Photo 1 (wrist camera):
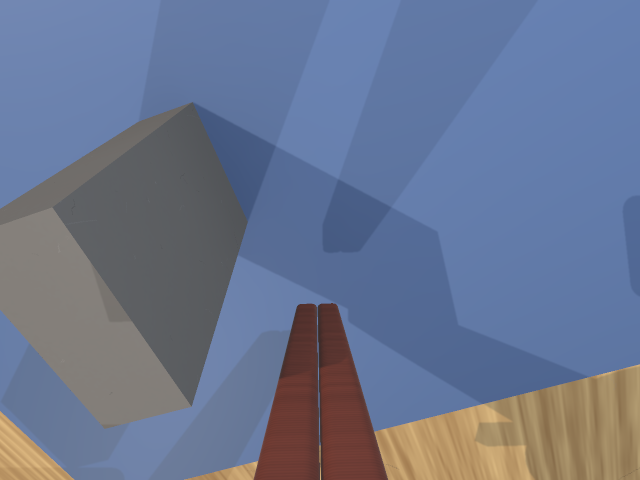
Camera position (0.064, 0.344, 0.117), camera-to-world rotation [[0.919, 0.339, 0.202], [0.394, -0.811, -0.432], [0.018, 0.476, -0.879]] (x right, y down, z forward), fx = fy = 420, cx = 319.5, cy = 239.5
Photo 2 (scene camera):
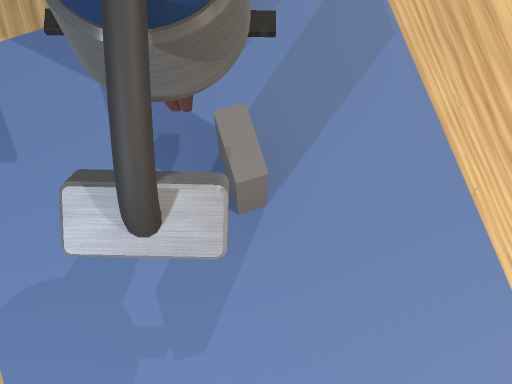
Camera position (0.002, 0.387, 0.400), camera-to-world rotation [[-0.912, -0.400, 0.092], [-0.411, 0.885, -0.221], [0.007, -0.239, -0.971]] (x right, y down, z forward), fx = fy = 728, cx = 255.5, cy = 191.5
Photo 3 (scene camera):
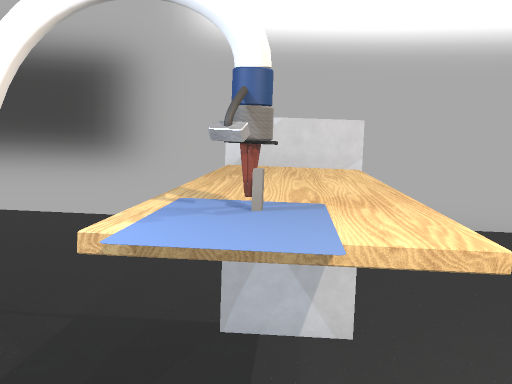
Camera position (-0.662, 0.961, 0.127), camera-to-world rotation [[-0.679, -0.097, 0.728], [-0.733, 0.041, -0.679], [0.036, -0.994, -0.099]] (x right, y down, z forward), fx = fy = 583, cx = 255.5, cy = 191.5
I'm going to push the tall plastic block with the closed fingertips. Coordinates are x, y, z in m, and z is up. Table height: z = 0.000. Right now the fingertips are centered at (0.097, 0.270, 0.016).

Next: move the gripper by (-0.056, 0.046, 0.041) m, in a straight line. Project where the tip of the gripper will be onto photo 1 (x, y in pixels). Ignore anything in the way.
(86, 146)

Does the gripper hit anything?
Yes.
